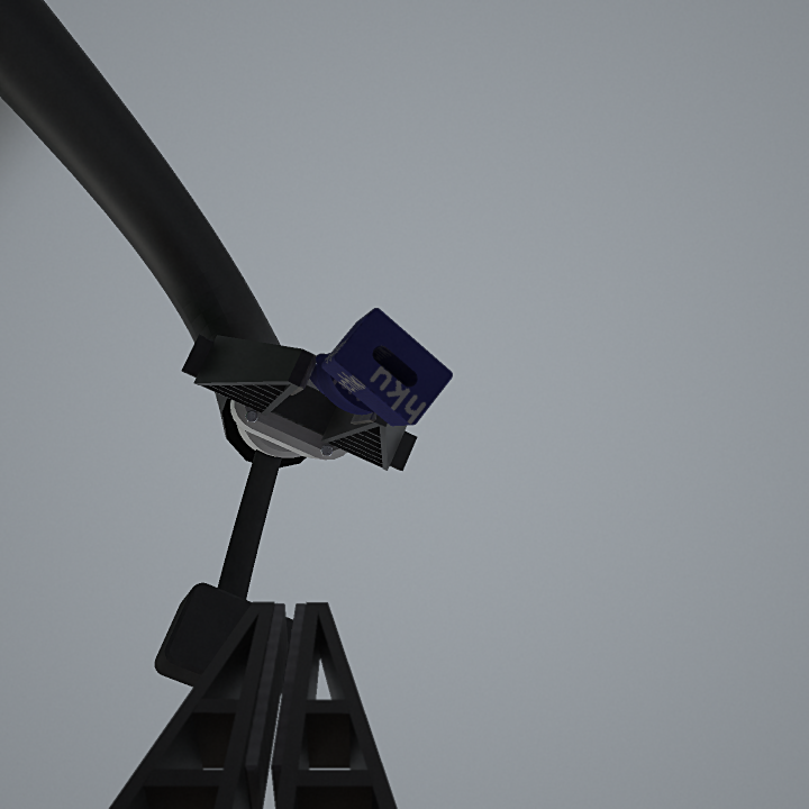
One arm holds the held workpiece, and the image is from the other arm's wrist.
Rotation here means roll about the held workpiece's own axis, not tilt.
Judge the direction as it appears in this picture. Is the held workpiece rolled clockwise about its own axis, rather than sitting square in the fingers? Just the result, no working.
Yes
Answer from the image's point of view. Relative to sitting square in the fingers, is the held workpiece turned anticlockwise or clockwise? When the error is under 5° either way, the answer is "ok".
Clockwise
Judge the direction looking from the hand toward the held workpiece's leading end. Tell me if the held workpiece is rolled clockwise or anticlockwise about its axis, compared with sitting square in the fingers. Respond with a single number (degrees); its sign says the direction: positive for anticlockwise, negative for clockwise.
15
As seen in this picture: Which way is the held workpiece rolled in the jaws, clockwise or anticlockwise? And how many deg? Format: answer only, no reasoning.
Clockwise, 15°
